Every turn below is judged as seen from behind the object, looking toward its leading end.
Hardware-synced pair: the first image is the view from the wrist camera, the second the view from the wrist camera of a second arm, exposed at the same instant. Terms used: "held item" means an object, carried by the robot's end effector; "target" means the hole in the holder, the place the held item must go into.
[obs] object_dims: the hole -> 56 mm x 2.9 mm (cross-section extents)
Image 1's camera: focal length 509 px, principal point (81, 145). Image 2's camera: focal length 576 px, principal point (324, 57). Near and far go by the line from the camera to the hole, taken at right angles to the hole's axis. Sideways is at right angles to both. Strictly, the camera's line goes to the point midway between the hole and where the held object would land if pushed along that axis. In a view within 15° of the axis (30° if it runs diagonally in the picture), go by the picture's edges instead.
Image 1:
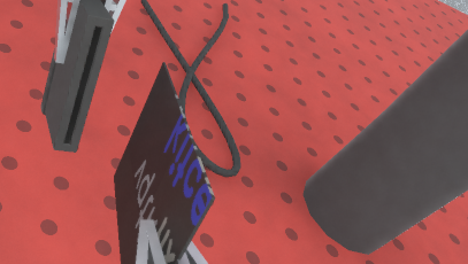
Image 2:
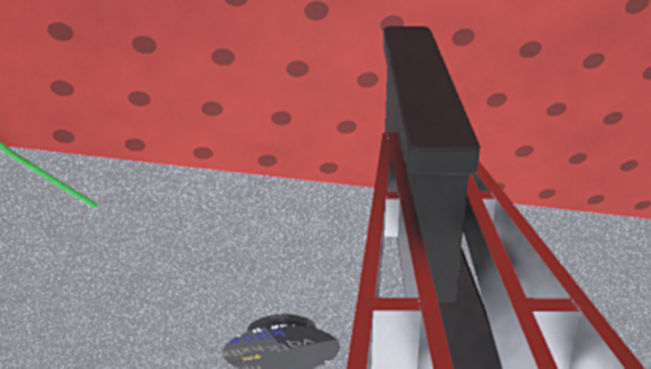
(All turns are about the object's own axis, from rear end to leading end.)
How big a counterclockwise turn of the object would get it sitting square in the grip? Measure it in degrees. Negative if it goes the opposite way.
18
